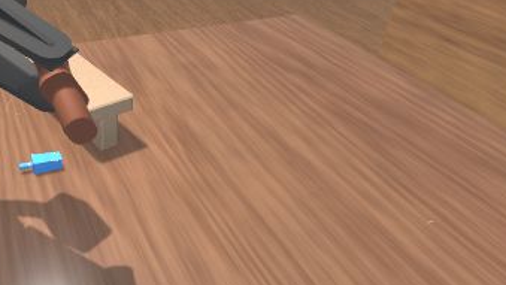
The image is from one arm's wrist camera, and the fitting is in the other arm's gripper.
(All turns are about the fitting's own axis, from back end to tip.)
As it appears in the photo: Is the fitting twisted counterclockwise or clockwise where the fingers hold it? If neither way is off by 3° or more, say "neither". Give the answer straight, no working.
counterclockwise

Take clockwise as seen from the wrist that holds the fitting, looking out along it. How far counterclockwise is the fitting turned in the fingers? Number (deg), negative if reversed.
-29

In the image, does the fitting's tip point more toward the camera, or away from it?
toward
